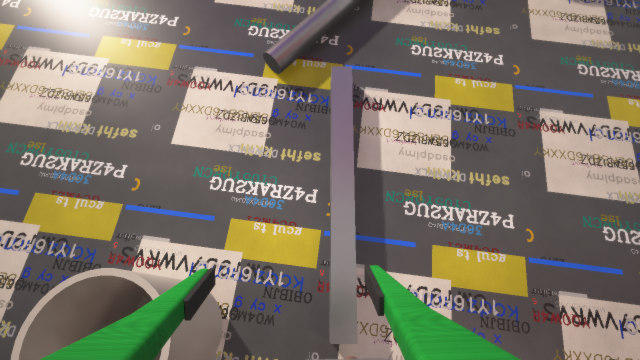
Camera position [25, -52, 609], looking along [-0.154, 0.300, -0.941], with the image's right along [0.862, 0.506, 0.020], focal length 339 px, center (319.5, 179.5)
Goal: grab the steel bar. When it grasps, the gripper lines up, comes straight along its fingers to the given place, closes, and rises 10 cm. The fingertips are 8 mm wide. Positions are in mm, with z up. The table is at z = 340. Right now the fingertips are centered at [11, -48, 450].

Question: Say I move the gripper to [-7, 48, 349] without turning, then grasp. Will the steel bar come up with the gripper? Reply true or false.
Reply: true

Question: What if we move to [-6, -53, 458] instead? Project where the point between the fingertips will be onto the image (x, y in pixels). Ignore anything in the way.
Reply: [249, 262]

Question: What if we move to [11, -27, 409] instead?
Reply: [313, 247]
